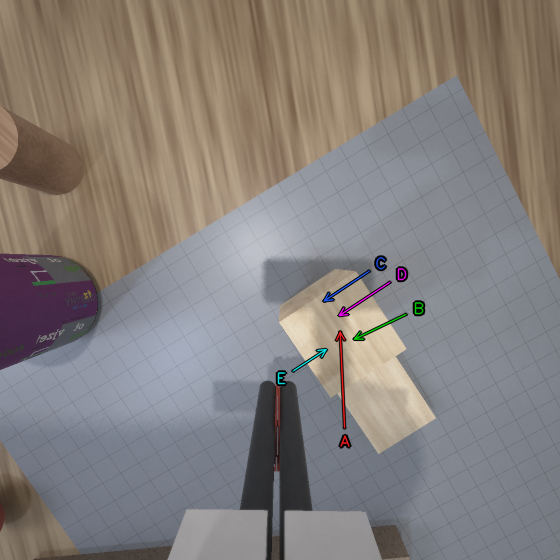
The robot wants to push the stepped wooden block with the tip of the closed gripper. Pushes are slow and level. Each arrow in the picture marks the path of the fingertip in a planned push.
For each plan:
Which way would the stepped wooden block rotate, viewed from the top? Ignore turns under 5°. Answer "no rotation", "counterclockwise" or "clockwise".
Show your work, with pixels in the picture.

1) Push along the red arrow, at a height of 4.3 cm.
Center of mass: (344, 341)
Path: (344, 427) to (340, 332)
Looking along the push, its line passes 0.8 cm left of the center of mass.
Pushing on the left turns it clockwise.
Answer: clockwise
